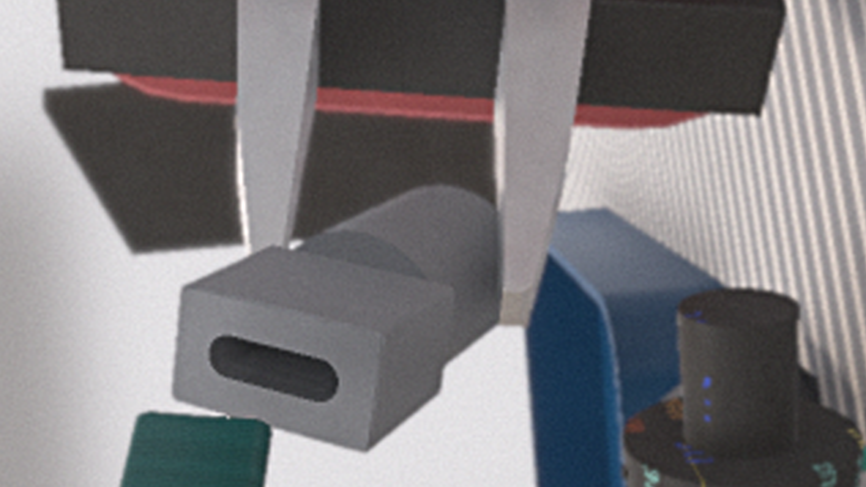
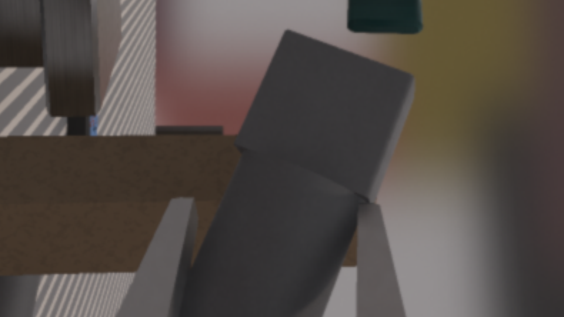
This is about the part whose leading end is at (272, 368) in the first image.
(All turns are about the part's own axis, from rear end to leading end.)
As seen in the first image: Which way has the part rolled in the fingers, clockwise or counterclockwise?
clockwise
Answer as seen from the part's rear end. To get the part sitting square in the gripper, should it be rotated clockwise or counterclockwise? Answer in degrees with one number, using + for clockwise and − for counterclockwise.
+3.2
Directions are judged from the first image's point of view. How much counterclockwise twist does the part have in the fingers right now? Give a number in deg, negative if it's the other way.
-3.2
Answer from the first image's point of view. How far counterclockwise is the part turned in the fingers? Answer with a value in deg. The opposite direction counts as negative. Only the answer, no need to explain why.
-3.2
